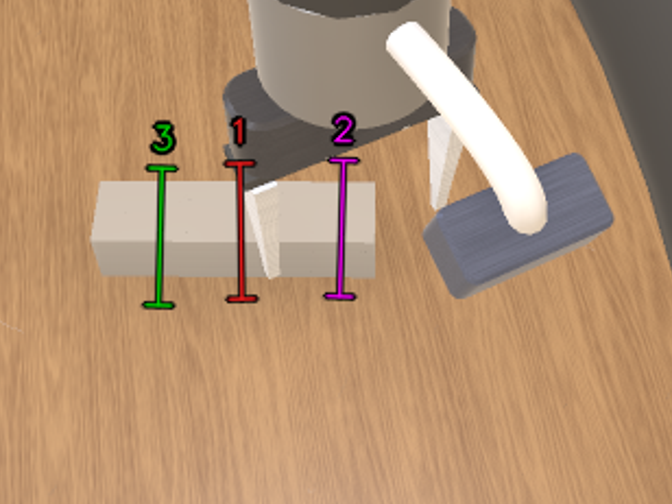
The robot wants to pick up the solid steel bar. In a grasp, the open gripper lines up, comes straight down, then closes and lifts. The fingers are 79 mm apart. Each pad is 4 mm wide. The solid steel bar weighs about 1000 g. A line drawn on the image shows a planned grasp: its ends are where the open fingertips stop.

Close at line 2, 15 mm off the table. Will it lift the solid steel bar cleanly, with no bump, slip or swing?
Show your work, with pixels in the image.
Open fingertips: (339, 296) and (343, 160)
Way in: clear.
The fingers overlap it by 14 mm from their tips.
Width at the pads: 34 mm
Once gripped, the pads press on it head-on.
Weight: about 1000 g
Center of mass: (237, 229), 49 mm horizontally from the middle of where it's gripped
That's more twist than the pads can resist.
Answer: No
